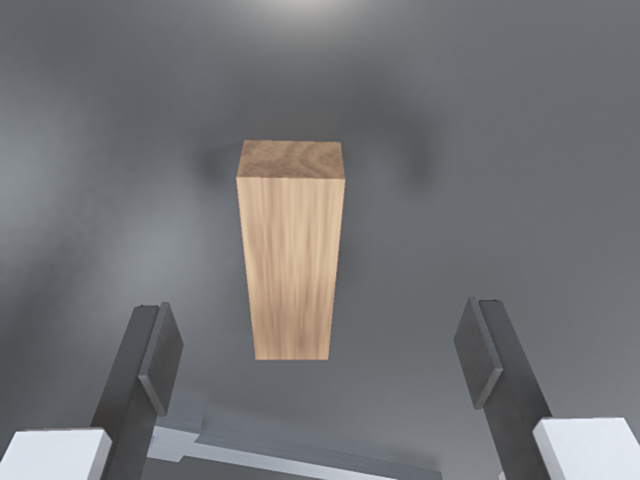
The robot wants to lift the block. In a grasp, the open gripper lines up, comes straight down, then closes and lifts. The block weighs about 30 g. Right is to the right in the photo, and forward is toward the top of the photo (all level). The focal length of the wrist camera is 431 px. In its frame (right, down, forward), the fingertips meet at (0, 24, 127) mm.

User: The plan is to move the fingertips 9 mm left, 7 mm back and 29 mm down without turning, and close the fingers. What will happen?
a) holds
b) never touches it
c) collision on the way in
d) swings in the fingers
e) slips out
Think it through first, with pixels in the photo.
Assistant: Open fingertips: (173, 270) and (408, 266)
Their height above the table: 10 mm
Way in: clear.
The fingers overlap it by 10 mm from their tips.
Width at the pads: 29 mm
Once gripped, the pads press on it head-on.
Weight: about 30 g
Center of mass: (292, 265), 1 mm horizontally from the middle of where it's gripped
The pads can hold that.
Answer: a

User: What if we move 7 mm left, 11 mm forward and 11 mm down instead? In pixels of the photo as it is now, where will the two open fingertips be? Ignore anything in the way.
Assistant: (154, 268) and (436, 265)

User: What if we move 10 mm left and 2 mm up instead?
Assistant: (139, 330) and (426, 325)

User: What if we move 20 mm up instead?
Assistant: (160, 387) and (480, 381)

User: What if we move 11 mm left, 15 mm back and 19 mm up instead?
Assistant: (133, 413) and (427, 407)

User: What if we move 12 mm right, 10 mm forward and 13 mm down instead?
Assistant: (220, 266) and (495, 262)
